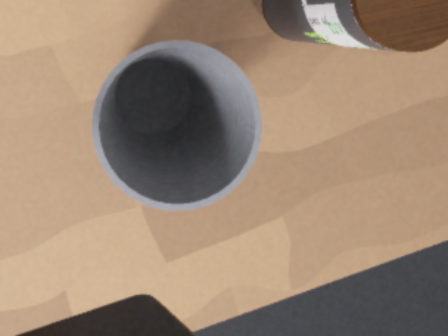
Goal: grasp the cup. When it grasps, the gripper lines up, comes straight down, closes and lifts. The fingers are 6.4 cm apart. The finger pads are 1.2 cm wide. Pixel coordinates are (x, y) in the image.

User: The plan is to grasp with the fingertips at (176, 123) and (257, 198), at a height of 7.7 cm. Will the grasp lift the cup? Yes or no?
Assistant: Yes
